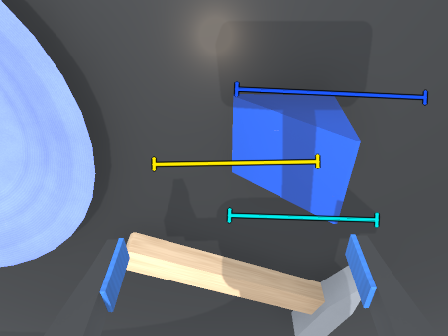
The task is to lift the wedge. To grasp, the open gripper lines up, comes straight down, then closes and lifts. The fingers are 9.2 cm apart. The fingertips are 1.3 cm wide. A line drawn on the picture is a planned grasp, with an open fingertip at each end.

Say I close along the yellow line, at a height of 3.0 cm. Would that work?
No.
